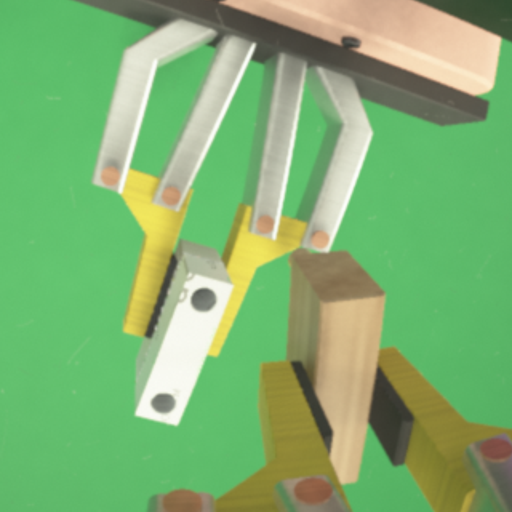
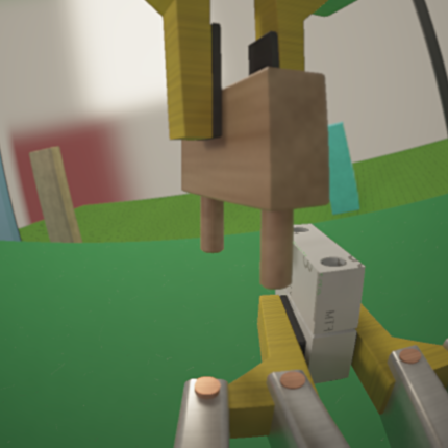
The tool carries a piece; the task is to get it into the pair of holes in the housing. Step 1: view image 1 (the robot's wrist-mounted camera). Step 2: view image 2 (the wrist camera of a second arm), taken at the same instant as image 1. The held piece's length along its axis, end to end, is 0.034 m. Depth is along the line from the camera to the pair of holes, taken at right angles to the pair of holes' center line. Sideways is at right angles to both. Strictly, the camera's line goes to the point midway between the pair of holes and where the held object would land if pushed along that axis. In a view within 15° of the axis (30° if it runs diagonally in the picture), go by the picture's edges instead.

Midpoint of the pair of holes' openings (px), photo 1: [183, 354]
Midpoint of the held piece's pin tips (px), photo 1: [296, 315]
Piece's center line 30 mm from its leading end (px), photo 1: [335, 390]
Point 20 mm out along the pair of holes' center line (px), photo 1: [190, 399]
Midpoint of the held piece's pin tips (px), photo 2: [238, 266]
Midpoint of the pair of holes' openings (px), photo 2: [314, 243]
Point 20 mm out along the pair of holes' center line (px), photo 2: [317, 163]
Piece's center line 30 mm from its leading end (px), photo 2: [238, 114]
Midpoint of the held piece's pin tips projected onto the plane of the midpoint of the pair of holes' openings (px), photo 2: [238, 273]
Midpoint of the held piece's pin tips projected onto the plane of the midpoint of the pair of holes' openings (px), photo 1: [294, 312]

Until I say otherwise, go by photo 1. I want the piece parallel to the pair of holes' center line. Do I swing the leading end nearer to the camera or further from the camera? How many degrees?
Further, 4°

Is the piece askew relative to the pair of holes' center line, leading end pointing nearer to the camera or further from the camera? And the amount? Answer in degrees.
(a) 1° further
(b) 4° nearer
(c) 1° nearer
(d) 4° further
b

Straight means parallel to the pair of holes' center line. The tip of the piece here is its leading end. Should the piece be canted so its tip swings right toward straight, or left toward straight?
Left

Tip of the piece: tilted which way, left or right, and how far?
3° to the right

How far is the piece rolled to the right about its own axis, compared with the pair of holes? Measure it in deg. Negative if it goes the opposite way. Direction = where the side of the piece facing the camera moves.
-20

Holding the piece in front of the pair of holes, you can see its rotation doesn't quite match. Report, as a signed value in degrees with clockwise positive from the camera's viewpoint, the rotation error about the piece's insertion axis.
-20 degrees

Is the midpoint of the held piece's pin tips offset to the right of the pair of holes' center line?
Yes
